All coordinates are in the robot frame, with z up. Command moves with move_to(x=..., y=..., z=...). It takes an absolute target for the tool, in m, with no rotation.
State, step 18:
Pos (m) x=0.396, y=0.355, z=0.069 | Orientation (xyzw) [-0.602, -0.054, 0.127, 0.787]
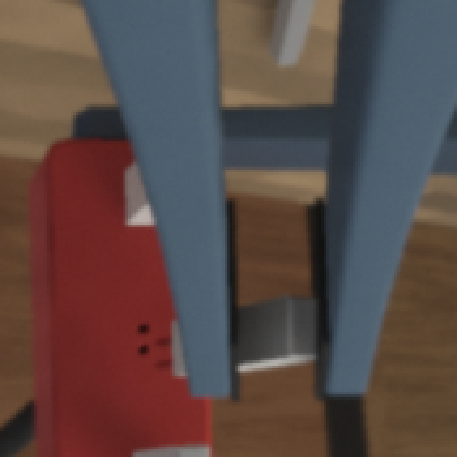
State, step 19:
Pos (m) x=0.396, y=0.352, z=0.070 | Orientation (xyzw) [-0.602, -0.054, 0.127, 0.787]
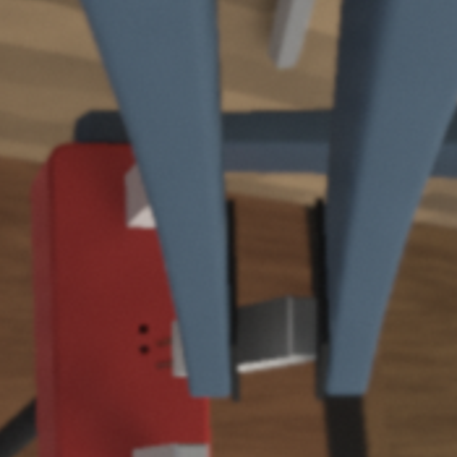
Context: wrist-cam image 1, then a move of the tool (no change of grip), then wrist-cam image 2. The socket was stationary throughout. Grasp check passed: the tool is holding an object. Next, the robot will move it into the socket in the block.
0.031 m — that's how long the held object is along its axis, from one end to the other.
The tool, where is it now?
x=0.396, y=0.352, z=0.070
